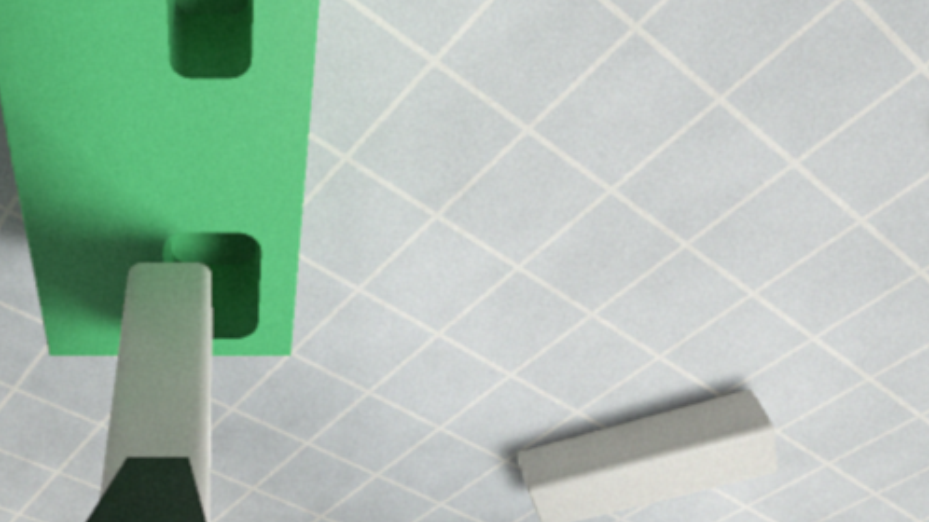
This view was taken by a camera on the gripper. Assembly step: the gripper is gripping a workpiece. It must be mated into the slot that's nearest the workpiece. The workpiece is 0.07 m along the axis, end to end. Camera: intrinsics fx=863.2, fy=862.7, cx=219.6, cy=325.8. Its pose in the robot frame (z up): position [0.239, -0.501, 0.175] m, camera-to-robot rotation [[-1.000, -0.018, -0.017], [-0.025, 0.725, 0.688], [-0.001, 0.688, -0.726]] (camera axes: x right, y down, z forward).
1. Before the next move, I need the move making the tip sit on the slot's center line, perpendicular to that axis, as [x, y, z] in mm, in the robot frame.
[-8.3, -0.6, 0.0]

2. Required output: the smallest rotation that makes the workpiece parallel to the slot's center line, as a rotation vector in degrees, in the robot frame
[-2, 0, 0]

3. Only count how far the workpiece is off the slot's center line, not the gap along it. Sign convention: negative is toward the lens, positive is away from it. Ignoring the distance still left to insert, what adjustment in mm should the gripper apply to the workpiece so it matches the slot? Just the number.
-0.8

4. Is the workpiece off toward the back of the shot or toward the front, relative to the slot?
Toward the back

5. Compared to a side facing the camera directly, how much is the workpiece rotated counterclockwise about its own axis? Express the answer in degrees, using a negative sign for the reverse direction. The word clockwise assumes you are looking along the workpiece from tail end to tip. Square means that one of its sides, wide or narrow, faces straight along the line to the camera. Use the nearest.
5

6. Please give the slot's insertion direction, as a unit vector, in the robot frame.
[0.00, 0.00, -1.00]

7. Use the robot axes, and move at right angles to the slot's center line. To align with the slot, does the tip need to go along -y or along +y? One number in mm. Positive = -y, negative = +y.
0.6

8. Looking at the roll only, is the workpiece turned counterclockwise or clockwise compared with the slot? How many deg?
0 degrees

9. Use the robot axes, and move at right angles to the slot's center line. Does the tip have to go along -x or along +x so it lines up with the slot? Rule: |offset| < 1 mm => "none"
-x
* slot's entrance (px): (212, 288)
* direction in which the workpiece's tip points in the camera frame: [0.00, -0.66, 0.75]
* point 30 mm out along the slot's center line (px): (211, 395)
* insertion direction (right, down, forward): [0.00, -0.69, 0.73]
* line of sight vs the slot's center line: 41 degrees
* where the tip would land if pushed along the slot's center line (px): (172, 290)
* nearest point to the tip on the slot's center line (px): (212, 309)
